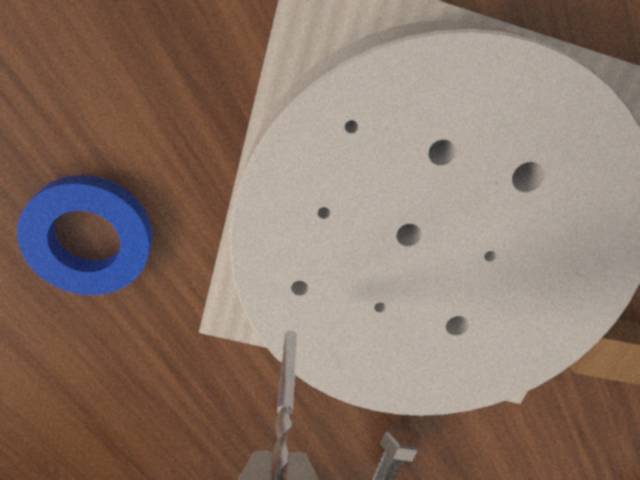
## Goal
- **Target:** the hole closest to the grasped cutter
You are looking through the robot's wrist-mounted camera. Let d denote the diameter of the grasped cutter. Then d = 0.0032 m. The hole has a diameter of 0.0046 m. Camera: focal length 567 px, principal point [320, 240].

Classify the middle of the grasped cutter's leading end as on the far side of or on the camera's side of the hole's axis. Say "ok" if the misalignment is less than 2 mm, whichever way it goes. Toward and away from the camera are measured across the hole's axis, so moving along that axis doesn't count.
far side

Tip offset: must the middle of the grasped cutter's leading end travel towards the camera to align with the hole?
yes

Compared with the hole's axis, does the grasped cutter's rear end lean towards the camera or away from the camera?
away

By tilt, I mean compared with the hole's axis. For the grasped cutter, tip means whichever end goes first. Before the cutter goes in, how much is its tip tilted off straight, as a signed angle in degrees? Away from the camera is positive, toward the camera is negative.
-2°
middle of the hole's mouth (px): [299, 288]
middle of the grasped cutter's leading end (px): [290, 334]
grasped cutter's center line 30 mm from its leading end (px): [283, 430]
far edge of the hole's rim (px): [299, 295]
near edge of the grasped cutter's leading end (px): [290, 329]
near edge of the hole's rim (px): [299, 280]
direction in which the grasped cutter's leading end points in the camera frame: [0.00, -0.48, 0.88]
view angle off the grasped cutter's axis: 38°
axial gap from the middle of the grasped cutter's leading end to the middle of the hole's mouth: 15.0 mm
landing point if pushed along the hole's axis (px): [292, 301]
